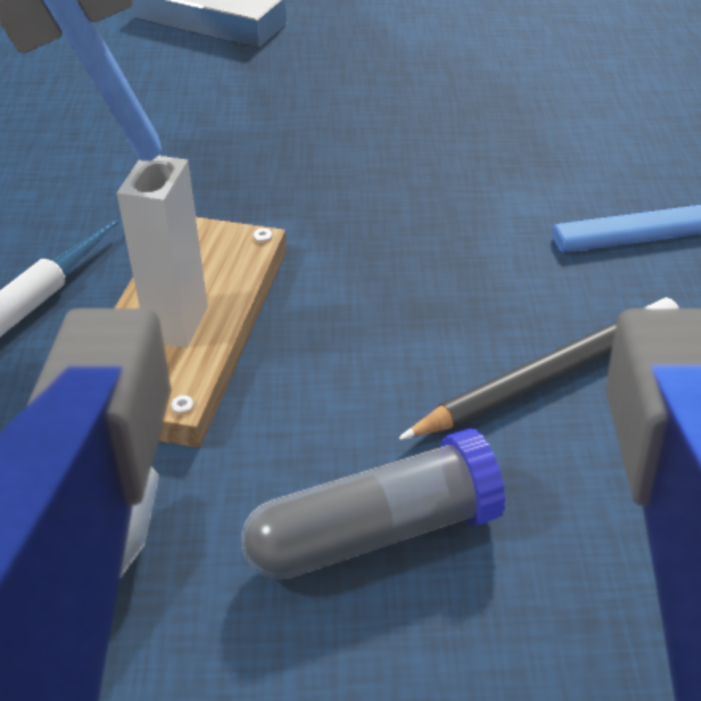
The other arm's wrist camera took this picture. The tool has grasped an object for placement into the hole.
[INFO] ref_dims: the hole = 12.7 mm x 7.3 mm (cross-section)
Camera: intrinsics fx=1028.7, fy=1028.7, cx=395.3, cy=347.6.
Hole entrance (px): (153, 176)
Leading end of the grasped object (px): (149, 148)
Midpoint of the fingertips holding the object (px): (62, 4)
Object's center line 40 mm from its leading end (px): (65, 4)
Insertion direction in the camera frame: [-0.02, 0.72, 0.69]
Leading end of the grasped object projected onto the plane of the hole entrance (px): (153, 172)
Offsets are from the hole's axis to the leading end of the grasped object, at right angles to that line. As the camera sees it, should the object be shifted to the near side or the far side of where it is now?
the near side
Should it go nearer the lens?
Yes
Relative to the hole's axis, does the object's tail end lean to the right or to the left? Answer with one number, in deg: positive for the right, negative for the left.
-18
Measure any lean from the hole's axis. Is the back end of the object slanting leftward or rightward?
It slants leftward.
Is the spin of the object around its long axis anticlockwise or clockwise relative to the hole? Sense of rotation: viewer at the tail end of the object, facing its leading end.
Anticlockwise
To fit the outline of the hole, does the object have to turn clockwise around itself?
Yes
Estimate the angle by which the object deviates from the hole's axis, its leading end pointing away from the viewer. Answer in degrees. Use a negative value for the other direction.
2
